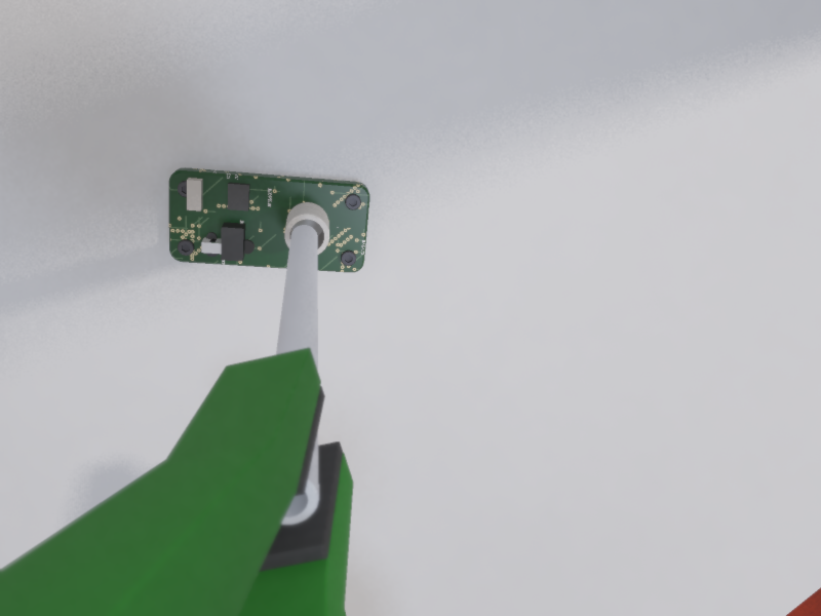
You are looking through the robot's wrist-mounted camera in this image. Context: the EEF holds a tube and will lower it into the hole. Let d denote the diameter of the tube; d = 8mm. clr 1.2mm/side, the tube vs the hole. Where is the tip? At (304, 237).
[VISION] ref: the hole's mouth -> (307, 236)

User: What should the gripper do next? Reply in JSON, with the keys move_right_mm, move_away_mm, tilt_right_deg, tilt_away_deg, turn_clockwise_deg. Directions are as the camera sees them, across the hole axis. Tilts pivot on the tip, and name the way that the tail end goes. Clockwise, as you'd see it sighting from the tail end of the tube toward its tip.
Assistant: {"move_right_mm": 0.8, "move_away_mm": -0.5, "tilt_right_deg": 0, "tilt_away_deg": 0, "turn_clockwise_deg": 0}
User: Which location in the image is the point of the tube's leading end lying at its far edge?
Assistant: (303, 250)
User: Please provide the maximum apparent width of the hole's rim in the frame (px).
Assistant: 35 px
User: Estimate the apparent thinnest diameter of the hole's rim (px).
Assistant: 33 px
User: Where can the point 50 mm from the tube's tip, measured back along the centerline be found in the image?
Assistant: (300, 293)
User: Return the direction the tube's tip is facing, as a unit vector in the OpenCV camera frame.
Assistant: [-0.11, -0.35, 0.93]
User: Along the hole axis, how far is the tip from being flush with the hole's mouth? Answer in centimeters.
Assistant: 0.02 cm
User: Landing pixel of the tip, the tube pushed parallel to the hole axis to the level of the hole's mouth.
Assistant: (304, 237)
